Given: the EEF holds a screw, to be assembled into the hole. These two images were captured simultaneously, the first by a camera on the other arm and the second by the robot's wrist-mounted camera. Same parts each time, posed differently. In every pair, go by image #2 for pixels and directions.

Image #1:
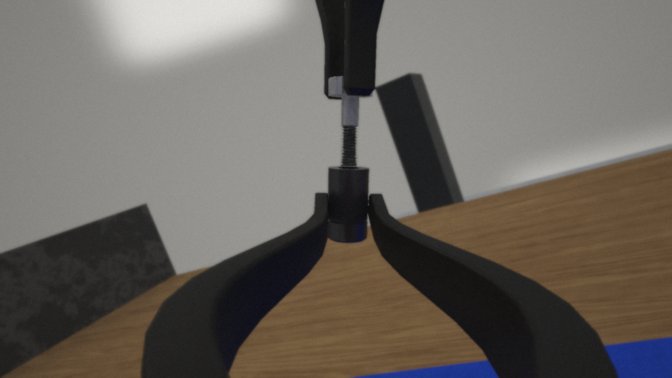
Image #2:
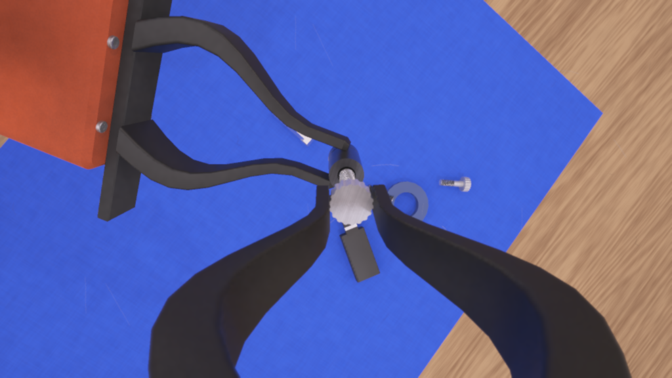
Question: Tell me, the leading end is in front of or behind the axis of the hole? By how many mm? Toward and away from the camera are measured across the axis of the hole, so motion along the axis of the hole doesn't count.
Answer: 0.0 mm
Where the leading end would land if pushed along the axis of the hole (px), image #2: (346, 175)

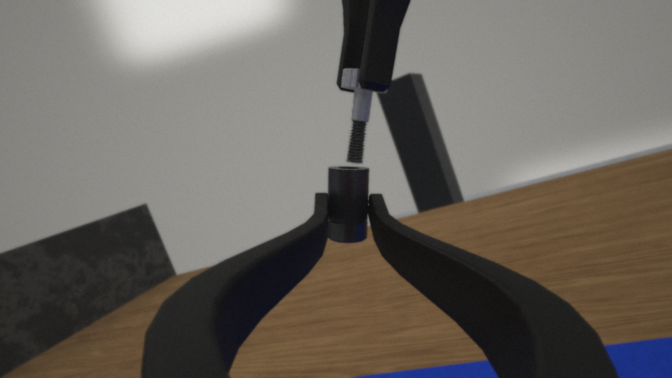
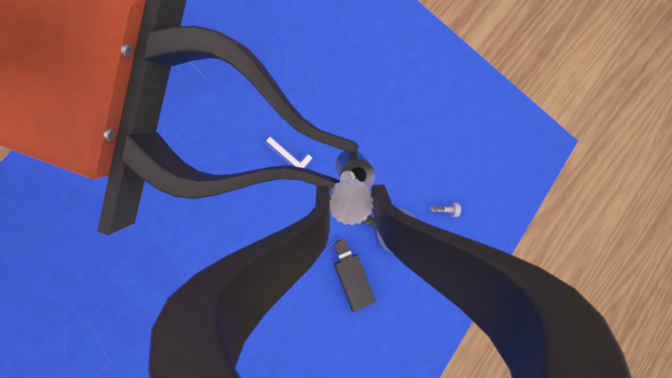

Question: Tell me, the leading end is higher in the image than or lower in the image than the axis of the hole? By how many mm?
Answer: Lower, 0.2 mm
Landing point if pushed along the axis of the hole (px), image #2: (347, 176)

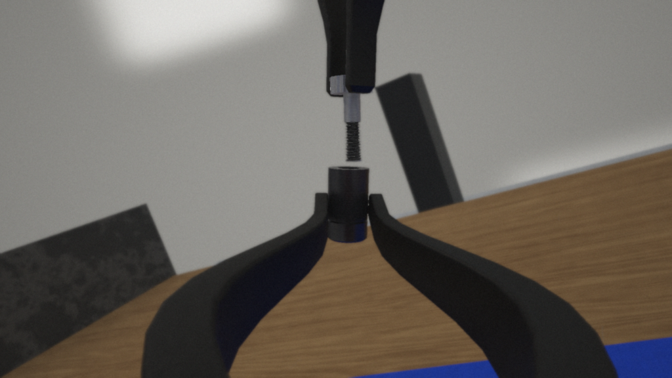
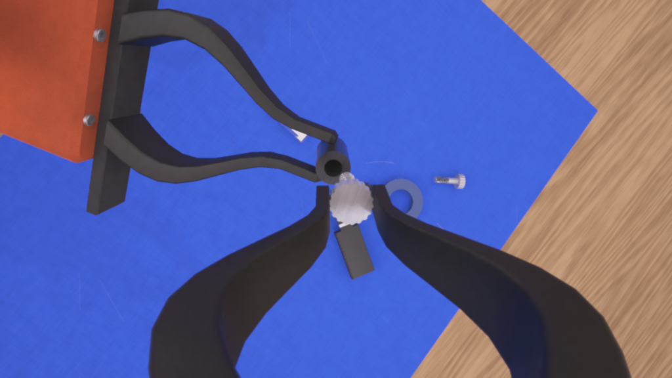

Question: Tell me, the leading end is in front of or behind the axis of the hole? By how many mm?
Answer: Behind, 4.4 mm
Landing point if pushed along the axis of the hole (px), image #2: (346, 177)

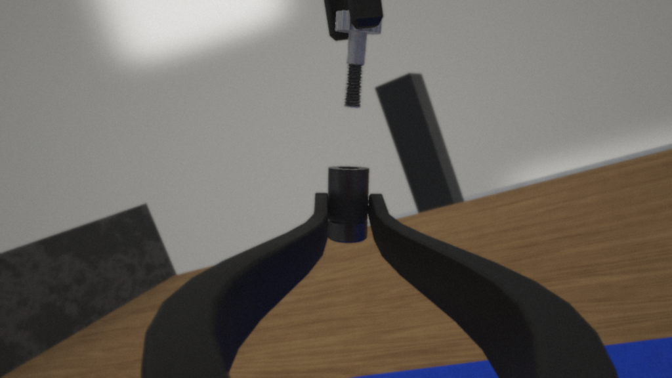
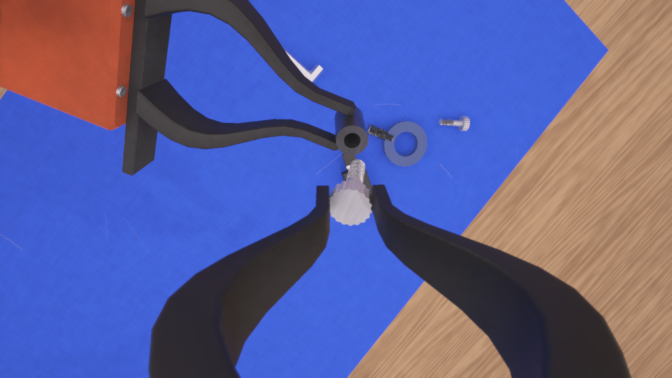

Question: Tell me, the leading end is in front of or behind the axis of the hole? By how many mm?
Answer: Behind, 1.1 mm
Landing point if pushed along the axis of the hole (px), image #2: (354, 142)

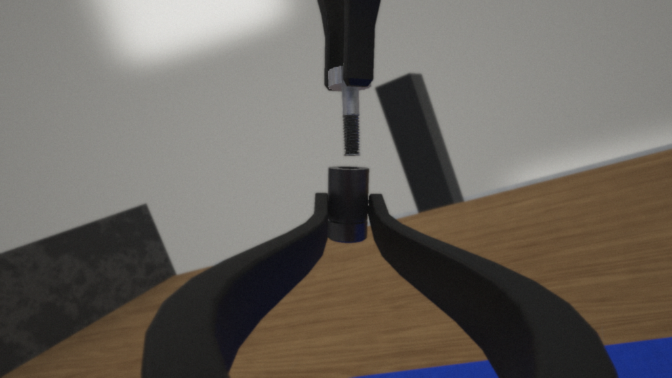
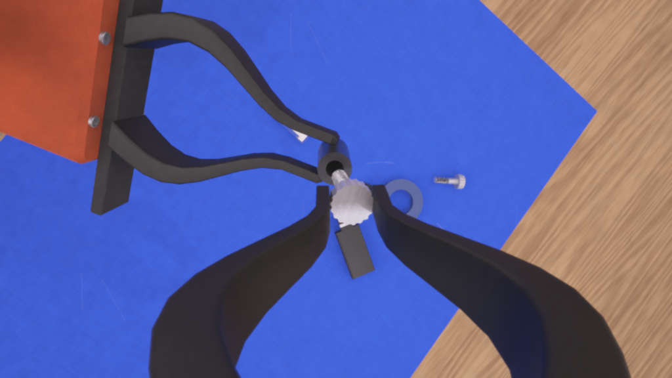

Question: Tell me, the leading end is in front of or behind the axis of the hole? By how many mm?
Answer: Behind, 1.9 mm
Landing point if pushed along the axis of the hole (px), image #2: (338, 173)

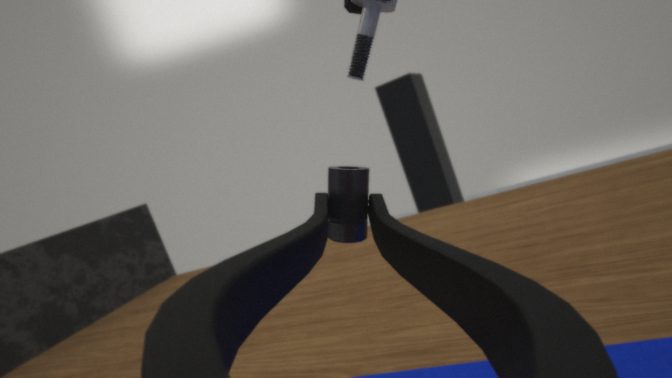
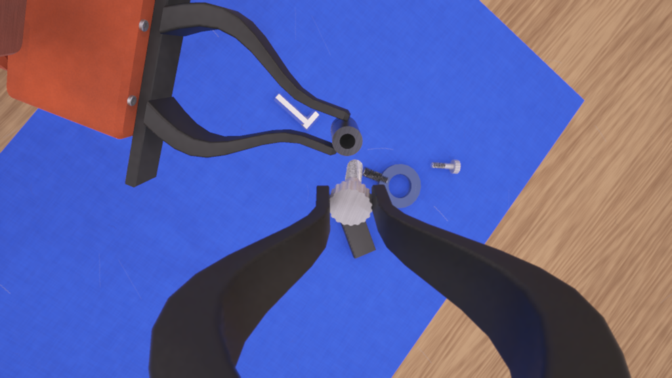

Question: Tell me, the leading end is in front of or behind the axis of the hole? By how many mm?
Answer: Behind, 2.0 mm
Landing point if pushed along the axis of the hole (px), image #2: (349, 145)
